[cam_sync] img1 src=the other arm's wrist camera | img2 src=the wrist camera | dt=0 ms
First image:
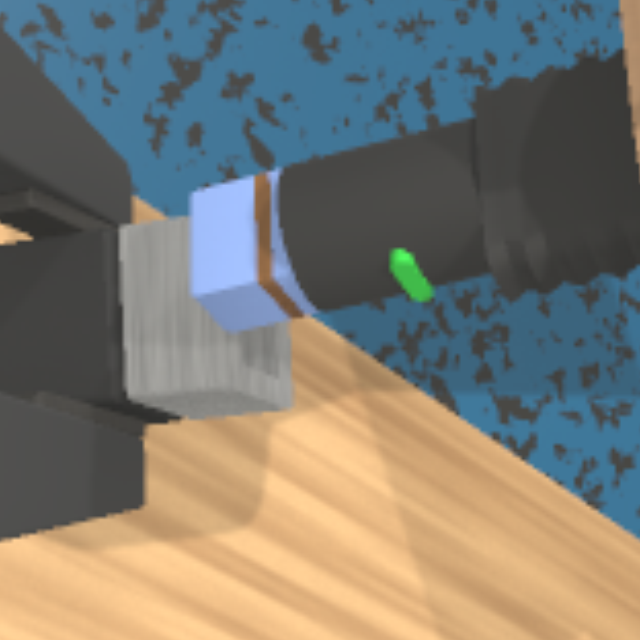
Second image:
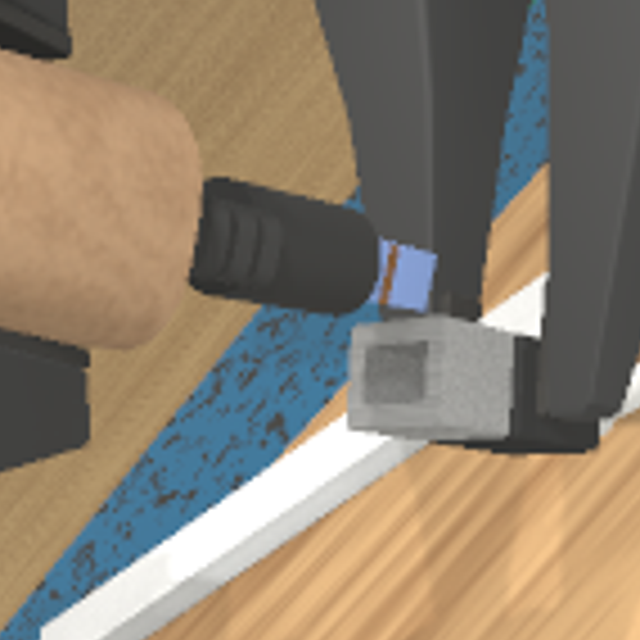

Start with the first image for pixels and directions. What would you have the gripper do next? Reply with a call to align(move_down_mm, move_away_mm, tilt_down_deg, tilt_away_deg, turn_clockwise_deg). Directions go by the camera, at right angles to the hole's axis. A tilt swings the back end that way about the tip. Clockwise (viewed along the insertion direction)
align(4.2, 8.6, 5, -6, -16)
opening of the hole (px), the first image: (258, 313)
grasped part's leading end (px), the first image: (208, 264)
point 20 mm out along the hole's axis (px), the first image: (484, 284)
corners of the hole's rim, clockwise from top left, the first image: (236, 245), (273, 265), (278, 378), (242, 364)
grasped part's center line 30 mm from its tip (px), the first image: (584, 171)
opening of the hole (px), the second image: (394, 374)
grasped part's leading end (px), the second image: (399, 273)
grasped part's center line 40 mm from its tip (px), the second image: (48, 202)
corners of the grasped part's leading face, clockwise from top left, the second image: (373, 238), (436, 256), (425, 309), (362, 291)
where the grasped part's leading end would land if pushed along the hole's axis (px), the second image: (408, 276)
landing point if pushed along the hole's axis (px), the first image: (194, 266)
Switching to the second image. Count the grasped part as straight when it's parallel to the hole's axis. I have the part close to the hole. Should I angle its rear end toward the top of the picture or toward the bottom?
Top
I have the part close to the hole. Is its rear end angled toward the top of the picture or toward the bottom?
Bottom
